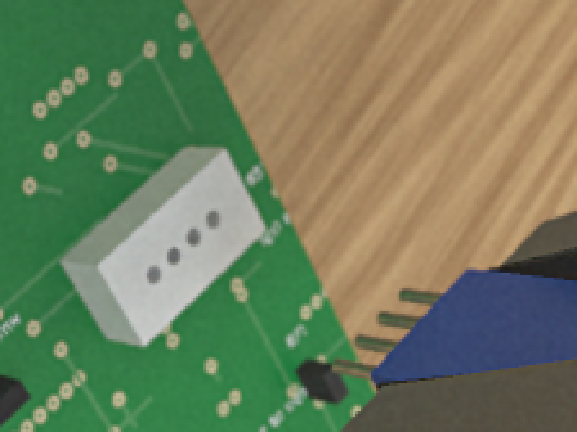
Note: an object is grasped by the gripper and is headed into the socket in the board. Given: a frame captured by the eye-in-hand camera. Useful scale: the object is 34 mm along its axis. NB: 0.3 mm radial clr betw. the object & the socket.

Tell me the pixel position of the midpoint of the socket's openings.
(185, 247)
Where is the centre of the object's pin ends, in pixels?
(370, 329)
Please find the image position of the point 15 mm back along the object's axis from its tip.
(500, 351)
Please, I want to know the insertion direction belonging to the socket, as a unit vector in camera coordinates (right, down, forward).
[-0.59, -0.20, 0.78]
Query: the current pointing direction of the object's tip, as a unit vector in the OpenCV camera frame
[-0.62, -0.20, 0.76]
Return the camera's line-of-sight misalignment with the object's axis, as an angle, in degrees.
49°
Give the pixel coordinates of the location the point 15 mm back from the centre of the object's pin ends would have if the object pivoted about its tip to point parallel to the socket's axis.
(496, 350)
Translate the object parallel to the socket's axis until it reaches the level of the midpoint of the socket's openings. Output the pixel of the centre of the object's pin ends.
(134, 290)
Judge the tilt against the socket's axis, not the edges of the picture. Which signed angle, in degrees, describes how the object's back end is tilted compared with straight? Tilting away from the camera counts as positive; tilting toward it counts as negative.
+2°
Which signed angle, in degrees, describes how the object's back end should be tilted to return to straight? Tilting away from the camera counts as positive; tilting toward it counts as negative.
-2°
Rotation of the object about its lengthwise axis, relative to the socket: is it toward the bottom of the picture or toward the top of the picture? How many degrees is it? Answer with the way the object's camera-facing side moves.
0°
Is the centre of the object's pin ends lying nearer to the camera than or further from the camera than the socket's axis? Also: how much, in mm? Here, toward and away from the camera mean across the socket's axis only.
nearer, 6 mm
